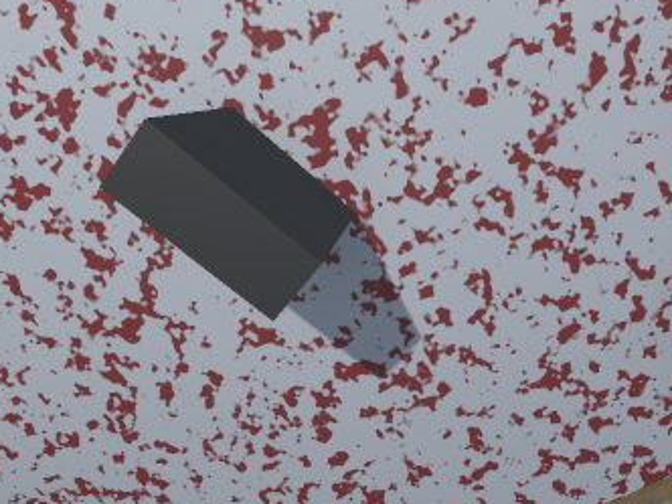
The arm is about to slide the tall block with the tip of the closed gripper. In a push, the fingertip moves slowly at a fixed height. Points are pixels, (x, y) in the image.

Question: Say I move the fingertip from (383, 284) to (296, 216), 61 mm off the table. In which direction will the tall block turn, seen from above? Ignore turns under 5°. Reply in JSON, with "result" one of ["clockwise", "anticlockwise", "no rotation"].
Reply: {"result": "anticlockwise"}
